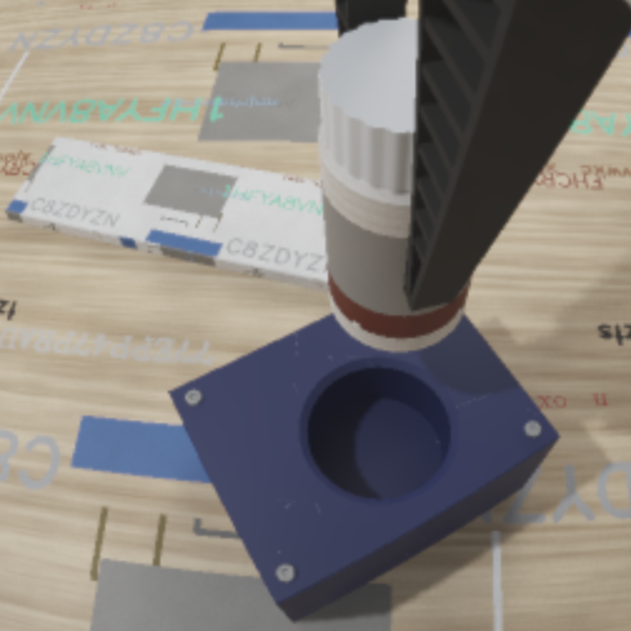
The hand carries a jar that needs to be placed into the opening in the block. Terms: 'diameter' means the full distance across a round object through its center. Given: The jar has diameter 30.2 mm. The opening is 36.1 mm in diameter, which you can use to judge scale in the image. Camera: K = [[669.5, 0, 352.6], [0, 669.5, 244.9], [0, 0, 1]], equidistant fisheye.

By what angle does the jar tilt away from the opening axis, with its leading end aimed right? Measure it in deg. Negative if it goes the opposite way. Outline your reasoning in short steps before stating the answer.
Leading end at (397, 296)
50 mm back along its center line: (409, 129)
If it were straight, that would be at (412, 127)
The difference has a component of 2.3 px left
At about 6.1 px/mm, that's 2.3 / 6.1 = 0.4 mm
Its tail end leans asin(0.4 / 50) = 0° that way
So: 0
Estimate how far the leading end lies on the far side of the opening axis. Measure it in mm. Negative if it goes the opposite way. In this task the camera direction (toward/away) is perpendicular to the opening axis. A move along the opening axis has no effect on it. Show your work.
Leading end at (397, 296), opening at (379, 427)
Gap along the axis ≈ 31.4 mm
Pushed straight in, it lands at (391, 361)
Its miss has a component of 66.5 px away from the camera
Scale that way ≈ 3.54 px/mm
Offset = 66.5 / 3.54 = 18.8 mm
So: 18.8
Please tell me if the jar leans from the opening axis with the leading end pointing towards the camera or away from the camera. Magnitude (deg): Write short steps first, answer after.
If it were straight, the jar would be seen about 34° from end-on
It's seen about 33° from end-on
Its tail end leans 34 - 33 = 1° towards the camera, so its leading end points away from the camera
So: Away, 1 degree
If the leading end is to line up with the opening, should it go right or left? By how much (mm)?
Left, 1.5 mm
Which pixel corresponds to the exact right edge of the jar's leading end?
(456, 300)
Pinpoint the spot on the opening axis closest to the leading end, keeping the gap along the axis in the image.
(384, 370)
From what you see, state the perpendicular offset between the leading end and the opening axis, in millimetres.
18.9 mm
